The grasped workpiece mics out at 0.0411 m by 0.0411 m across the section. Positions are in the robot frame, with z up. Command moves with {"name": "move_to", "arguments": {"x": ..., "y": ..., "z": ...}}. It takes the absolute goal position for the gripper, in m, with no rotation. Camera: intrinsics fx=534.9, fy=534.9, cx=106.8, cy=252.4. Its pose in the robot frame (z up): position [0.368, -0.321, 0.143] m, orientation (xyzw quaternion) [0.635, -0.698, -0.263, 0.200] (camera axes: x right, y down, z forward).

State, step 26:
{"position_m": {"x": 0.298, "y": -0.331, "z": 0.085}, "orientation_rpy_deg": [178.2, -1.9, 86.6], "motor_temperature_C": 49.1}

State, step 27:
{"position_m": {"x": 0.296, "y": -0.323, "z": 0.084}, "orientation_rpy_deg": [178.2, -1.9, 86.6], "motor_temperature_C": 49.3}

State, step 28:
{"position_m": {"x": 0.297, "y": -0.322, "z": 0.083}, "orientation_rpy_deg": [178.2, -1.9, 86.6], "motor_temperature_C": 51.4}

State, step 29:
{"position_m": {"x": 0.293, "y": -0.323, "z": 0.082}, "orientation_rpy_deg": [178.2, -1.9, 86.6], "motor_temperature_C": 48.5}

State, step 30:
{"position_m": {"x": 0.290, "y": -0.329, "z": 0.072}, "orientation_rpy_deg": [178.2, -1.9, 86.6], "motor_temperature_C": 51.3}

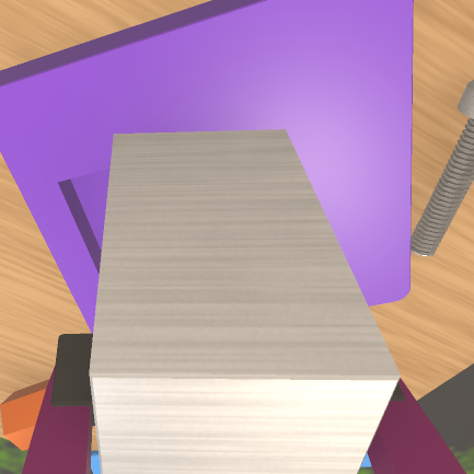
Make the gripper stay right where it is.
{"name": "move_to", "arguments": {"x": 0.290, "y": -0.329, "z": 0.072}}
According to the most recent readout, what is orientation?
[178.2, -1.9, 86.6]
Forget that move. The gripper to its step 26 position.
{"name": "move_to", "arguments": {"x": 0.298, "y": -0.331, "z": 0.085}}
